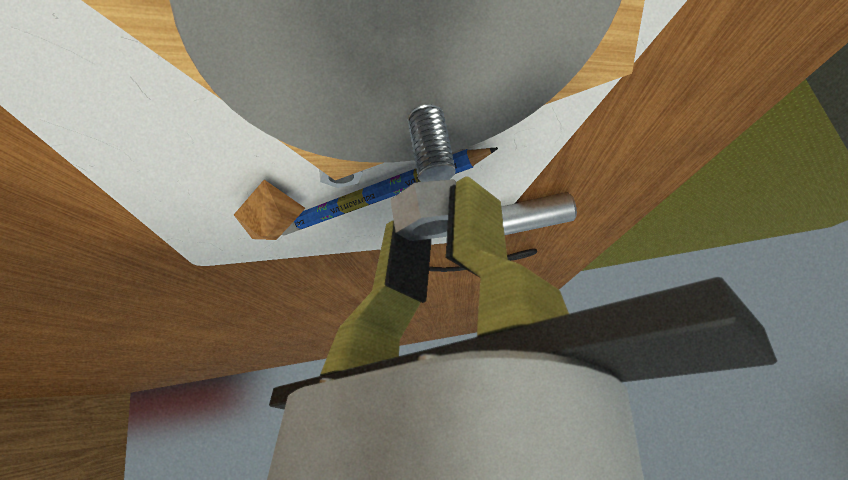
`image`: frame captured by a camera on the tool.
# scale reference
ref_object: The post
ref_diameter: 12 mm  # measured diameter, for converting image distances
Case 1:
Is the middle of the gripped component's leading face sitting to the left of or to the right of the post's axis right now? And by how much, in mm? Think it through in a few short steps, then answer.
Leading end at (427, 195), post at (437, 175)
Gap along the axis ≈ 7.9 mm
Pushed straight on, it lands at (423, 171)
Its miss has a component of 12.5 px left
Scale that way ≈ 3.33 px/mm
Offset = 12.5 / 3.33 = 3.8 mm
Final answer: 3.8 mm left
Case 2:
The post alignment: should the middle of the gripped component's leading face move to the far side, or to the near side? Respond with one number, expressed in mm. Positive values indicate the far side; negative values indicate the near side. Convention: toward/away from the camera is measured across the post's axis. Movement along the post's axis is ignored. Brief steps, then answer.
Leading end at (427, 195), post at (437, 175)
Gap along the axis ≈ 7.9 mm
Pushed straight on, it lands at (423, 171)
Its miss has a component of 6.7 px to the near side
Scale that way ≈ 1.62 px/mm
Offset = 6.7 / 1.62 = 4.1 mm
Final answer: 4.1
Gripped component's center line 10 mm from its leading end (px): (434, 227)
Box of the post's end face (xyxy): [418, 165, 455, 184]
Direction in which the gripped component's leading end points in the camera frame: [-0.18, -0.95, 0.27]
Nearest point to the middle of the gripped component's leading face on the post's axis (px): (441, 198)
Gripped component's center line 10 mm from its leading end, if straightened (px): (433, 227)
